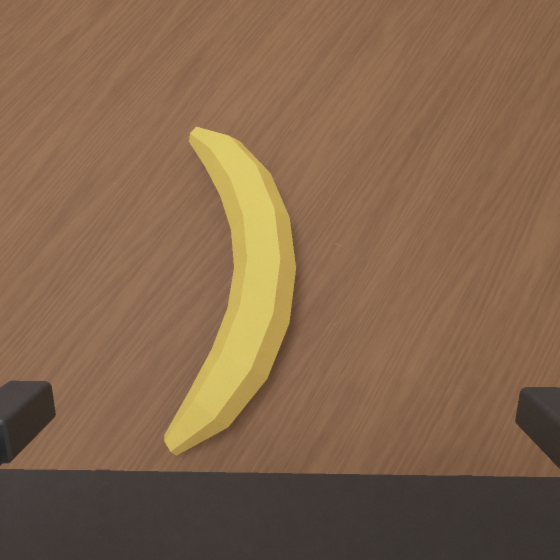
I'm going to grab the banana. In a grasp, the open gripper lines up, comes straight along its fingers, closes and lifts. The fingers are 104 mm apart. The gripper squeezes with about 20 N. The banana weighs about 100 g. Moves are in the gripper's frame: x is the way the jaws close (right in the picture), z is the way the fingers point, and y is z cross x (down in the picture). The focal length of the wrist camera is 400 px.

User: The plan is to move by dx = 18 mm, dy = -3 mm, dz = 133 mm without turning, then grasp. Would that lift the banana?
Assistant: Yes.

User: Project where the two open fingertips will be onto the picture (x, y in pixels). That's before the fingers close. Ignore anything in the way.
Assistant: [222, 266] and [413, 268]

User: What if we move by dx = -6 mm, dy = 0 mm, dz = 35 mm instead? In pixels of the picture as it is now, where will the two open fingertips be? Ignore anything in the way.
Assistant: [99, 340] and [434, 344]

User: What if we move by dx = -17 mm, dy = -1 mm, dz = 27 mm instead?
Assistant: [46, 346] and [404, 350]

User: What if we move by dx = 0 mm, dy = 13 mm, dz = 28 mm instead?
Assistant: [112, 388] and [457, 392]
